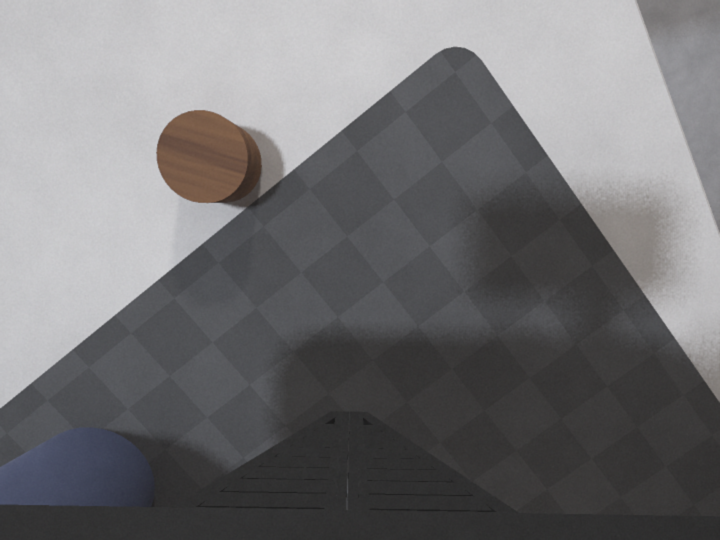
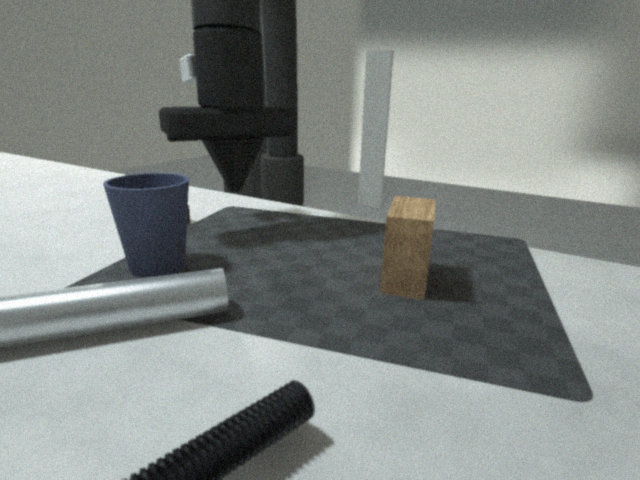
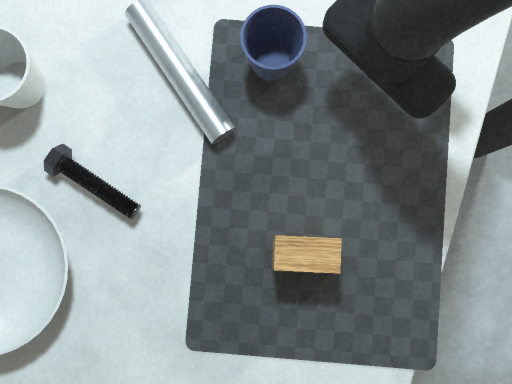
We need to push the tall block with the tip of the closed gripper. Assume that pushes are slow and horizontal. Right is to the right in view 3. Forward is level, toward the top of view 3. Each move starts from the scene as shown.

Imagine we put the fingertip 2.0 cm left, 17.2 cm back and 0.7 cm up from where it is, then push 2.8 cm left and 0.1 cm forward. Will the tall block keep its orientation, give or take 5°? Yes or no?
No

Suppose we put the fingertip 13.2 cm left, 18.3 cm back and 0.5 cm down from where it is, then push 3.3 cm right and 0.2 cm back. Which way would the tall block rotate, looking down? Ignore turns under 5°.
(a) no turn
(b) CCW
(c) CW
a

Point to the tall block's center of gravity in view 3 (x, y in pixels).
(305, 253)

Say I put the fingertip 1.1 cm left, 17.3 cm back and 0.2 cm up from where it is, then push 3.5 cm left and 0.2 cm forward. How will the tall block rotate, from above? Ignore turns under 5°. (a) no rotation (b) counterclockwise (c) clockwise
b

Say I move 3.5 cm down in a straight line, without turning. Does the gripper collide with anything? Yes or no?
No

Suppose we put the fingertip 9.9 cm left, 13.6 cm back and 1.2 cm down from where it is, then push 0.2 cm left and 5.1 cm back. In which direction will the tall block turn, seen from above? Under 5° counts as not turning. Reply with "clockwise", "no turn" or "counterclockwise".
counterclockwise
